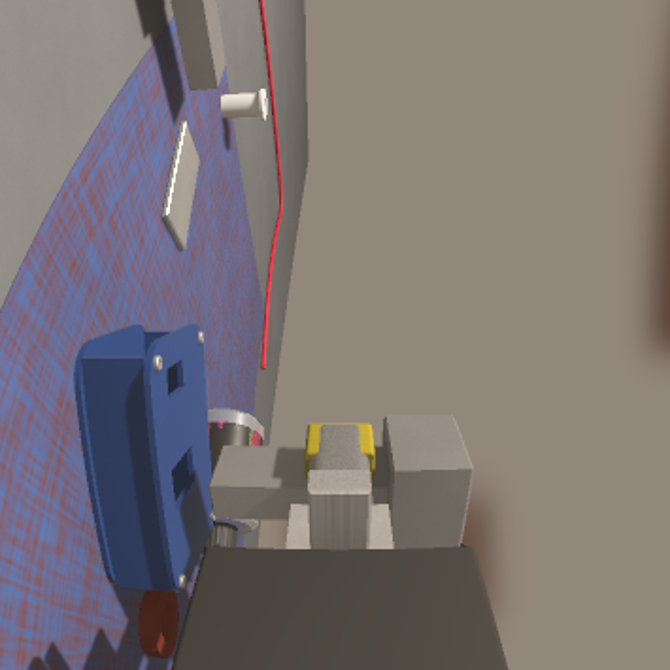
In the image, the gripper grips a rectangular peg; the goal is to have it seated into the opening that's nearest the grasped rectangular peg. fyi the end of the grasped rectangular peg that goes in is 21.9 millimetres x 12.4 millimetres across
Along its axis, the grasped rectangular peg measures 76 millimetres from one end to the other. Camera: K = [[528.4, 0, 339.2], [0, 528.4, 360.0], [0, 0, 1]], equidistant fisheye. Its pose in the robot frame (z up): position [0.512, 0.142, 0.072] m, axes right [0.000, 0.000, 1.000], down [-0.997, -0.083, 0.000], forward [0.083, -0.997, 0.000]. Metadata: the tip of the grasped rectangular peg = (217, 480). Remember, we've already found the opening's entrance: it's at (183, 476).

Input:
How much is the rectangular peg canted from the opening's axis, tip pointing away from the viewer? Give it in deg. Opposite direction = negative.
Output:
0

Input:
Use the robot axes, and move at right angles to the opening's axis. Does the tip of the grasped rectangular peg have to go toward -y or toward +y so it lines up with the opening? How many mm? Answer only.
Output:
0.7 mm +y
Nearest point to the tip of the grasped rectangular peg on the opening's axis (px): (216, 477)
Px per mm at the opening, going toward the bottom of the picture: 3.1

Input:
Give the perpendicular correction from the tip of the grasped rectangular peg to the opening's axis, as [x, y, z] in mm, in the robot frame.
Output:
[1.1, 0.7, 0.0]
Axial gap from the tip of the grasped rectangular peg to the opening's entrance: 10.8 mm

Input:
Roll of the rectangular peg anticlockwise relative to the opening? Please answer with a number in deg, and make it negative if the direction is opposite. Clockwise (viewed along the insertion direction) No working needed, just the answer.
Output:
12
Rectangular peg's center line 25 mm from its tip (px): (296, 482)
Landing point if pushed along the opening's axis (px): (184, 479)
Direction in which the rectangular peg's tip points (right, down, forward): [-1.00, 0.00, 0.00]
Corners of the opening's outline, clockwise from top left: (191, 445), (194, 480), (176, 509), (171, 471)
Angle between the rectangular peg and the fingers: 90 deg
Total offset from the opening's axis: 1.3 mm
